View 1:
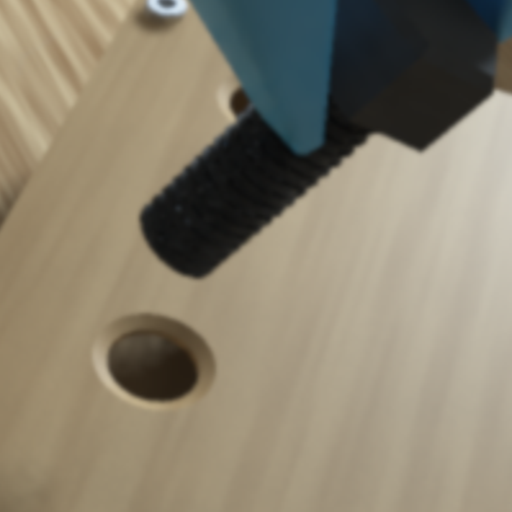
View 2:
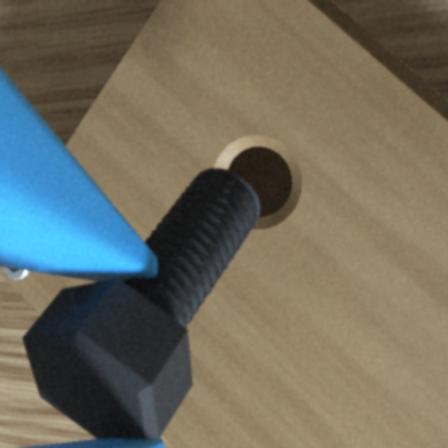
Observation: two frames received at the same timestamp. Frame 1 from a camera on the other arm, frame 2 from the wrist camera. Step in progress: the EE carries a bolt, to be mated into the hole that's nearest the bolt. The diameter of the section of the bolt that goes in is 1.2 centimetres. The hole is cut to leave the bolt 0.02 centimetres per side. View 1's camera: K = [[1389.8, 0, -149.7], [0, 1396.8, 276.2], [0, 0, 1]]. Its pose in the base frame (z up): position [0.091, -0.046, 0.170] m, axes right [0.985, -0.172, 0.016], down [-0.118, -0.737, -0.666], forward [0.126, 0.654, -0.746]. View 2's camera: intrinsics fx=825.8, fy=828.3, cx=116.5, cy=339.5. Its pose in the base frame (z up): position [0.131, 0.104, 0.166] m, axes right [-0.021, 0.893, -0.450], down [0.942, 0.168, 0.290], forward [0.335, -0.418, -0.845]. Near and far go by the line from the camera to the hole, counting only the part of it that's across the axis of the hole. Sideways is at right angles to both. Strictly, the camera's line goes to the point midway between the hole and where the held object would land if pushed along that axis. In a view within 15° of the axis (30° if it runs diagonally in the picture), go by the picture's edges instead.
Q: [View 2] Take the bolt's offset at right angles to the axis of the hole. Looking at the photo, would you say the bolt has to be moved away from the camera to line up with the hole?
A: Yes

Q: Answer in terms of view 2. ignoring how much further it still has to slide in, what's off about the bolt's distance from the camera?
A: it's too close

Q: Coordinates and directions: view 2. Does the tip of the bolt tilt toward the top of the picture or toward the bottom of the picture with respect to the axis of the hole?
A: up

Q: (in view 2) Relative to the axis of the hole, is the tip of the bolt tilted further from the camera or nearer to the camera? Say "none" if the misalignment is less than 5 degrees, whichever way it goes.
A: nearer

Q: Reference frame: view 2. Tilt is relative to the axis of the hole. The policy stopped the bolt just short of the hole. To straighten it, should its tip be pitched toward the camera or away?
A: Its tip should be pitched away from the camera.
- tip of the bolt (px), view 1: (174,241)
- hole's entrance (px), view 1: (154,360)
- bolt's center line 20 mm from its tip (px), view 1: (288,139)
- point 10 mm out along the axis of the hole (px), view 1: (168,311)
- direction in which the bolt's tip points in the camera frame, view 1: [-0.50, 0.56, 0.66]
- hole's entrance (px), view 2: (255,183)
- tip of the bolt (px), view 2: (226,198)
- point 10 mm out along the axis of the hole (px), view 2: (237,191)
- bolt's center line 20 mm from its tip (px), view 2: (166,282)
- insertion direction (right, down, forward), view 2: [0.45, -0.29, 0.84]
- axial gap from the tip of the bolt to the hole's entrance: 21.1 mm
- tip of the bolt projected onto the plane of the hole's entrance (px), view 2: (267,180)
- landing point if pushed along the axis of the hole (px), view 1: (145,349)

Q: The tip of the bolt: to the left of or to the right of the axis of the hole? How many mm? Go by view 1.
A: left, 1.5 mm

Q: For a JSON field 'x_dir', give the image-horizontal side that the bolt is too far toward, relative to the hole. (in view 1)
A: left
